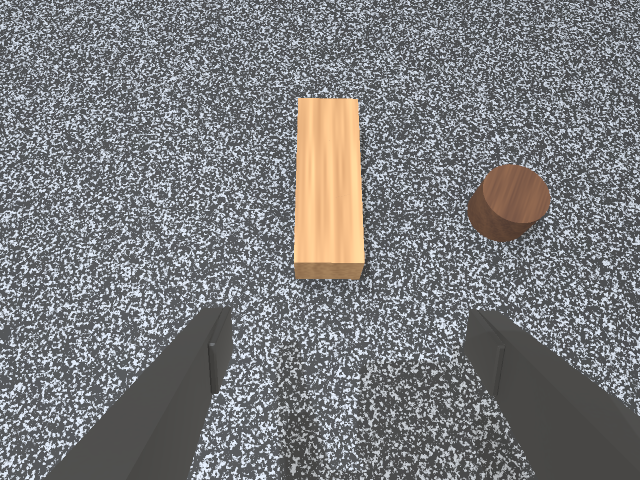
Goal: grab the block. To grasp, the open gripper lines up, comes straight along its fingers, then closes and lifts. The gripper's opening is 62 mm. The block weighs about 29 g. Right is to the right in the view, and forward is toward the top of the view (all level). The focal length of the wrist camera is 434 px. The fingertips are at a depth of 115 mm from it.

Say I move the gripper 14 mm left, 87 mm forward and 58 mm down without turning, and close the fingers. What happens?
It's held firmly, and lifts cleanly.

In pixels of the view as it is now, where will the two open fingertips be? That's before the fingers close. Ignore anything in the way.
[236, 166] and [369, 168]

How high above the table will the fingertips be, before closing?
10 mm

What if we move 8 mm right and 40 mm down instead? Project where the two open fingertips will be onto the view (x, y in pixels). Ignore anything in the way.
[275, 351] and [452, 353]

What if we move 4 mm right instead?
[248, 328] and [481, 330]
